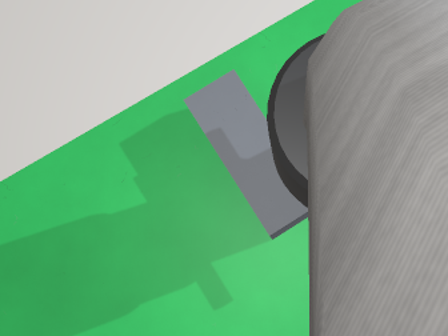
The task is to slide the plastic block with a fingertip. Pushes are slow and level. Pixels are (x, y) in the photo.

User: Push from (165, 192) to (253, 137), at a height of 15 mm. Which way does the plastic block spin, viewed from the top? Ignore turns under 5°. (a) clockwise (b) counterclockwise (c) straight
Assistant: a
